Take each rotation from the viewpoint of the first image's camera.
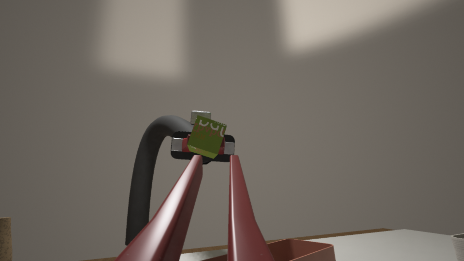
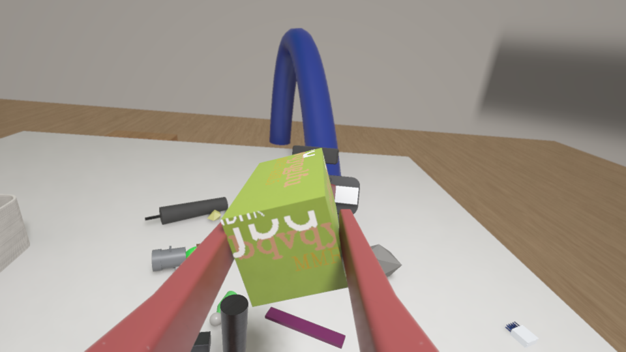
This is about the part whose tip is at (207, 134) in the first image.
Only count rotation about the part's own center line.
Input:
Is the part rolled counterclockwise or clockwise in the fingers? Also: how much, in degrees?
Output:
clockwise, 14.1°
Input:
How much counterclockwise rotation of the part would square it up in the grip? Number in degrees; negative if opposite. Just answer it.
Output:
14.1
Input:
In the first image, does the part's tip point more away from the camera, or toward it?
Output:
toward
